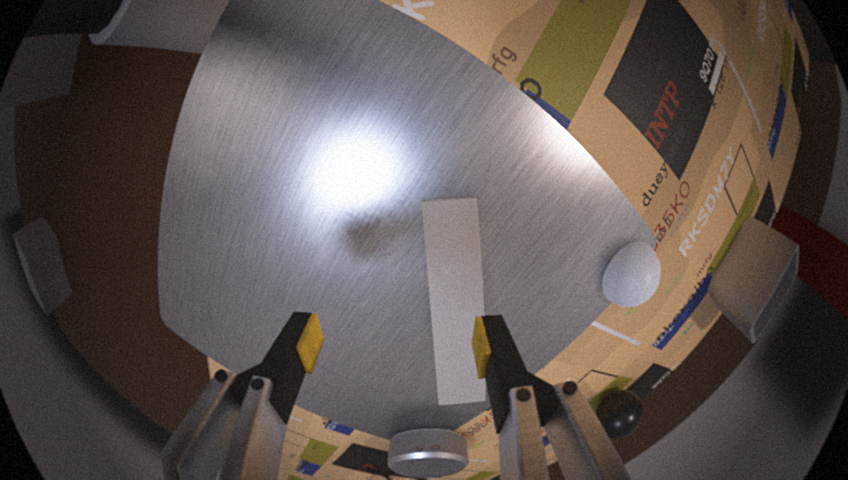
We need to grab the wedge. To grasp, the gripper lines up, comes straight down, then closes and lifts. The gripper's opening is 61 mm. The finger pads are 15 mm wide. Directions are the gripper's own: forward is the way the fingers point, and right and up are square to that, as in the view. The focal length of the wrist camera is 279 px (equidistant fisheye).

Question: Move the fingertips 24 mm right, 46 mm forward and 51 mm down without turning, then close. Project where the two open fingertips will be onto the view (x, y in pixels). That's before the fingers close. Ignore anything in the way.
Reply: [394, 338] and [489, 337]

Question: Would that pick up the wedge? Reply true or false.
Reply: true
